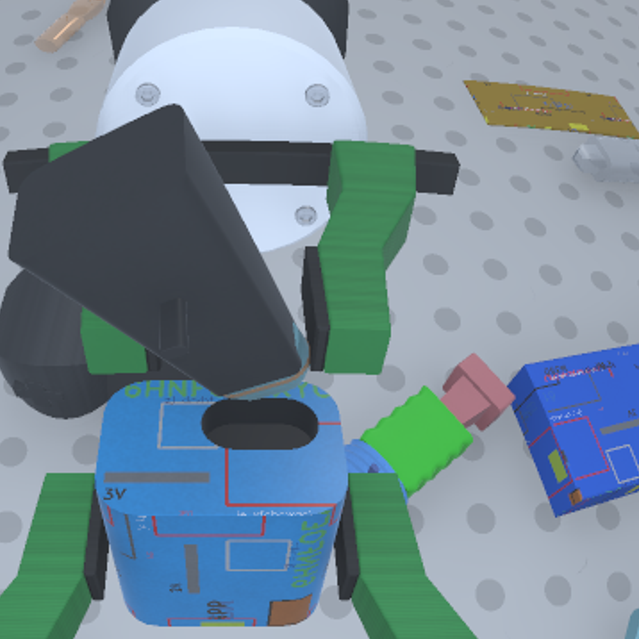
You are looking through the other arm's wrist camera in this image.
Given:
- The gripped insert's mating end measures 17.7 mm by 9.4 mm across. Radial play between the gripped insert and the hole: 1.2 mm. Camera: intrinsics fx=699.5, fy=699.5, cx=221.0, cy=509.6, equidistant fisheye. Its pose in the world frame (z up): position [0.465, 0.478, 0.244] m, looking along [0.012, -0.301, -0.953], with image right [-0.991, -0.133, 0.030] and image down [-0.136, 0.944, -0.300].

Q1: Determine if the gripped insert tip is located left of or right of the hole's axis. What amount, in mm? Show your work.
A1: Tip at (271, 377), hole at (260, 422)
Gap along the axis ≈ 5.9 mm
Pushed straight in, it lands at (269, 401)
Its miss has a component of 7.5 px right
Scale that way ≈ 5.79 px/mm
Offset = 7.5 / 5.79 = 1.3 mm
=> right, 1.3 mm

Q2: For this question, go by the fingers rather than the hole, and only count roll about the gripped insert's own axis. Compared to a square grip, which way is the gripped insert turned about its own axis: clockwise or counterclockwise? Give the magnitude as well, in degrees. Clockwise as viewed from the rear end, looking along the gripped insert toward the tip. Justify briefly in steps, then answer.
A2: Across its tip, its midline runs from (237, 387) to (306, 367)
Square in the fingers, that would run from (236, 385) to (306, 369)
So it's rolled about 4° counterclockwise
=> counterclockwise, 4°

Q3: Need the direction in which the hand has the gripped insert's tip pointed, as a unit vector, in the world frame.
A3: [-0.47, -0.04, -0.88]

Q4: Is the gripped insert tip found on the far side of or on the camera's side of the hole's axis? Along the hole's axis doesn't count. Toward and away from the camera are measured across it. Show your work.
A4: Tip at (271, 377), hole at (260, 422)
Gap along the axis ≈ 5.9 mm
Pushed straight in, it lands at (269, 401)
Its miss has a component of 21.9 px away from the camera
Scale that way ≈ 4.24 px/mm
Offset = 21.9 / 4.24 = 5.2 mm
=> far side

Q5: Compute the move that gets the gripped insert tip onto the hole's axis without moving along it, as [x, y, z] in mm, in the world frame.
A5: [1.2, 5.0, 1.4]

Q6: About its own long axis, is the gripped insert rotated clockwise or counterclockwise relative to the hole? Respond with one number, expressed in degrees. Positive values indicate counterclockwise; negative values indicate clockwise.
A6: 0

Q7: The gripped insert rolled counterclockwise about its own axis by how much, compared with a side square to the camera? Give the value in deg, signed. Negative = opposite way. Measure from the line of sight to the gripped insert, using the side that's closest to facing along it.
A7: -29

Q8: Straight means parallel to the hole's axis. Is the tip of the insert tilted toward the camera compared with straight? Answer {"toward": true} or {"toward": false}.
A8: {"toward": false}

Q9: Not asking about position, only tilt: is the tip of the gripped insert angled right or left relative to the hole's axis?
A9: right

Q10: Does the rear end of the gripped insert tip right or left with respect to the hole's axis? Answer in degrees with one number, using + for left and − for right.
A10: 25

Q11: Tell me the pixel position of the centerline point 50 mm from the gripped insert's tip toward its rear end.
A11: (101, 189)

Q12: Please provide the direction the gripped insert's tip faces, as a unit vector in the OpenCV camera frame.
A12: [0.44, 0.29, 0.85]

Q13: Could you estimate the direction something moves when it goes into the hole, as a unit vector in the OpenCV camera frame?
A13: [0.00, 0.57, 0.82]
